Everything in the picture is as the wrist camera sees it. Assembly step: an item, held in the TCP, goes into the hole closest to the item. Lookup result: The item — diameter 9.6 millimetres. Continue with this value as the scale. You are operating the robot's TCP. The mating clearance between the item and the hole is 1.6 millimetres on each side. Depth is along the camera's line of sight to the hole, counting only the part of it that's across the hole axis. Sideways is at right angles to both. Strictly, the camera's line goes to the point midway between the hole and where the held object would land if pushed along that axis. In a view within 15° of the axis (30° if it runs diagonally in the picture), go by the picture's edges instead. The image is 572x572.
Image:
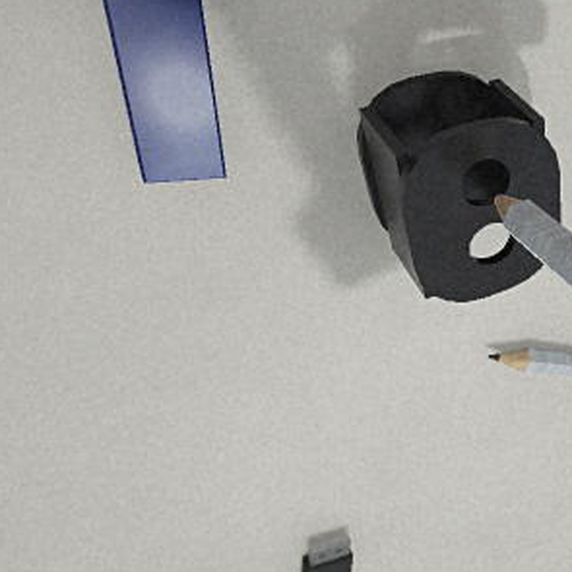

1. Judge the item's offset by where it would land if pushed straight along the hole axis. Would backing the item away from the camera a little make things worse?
Yes
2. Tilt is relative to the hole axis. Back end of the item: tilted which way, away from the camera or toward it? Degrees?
Toward the camera, 7°
